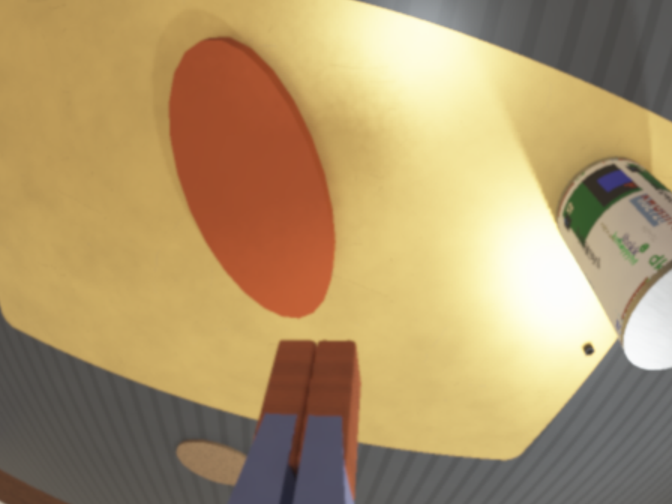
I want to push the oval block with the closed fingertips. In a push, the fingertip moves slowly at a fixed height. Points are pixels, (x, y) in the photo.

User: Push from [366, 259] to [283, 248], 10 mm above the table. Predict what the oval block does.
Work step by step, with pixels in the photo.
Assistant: In the photo, it goes mostly left.
The center of mass is at [254, 192].
The push's line passes below the center of mass.
Pushing left, below the center of mass, turns it clockwise.
Answer: It slides, and turns clockwise by about 15° (seen from above).
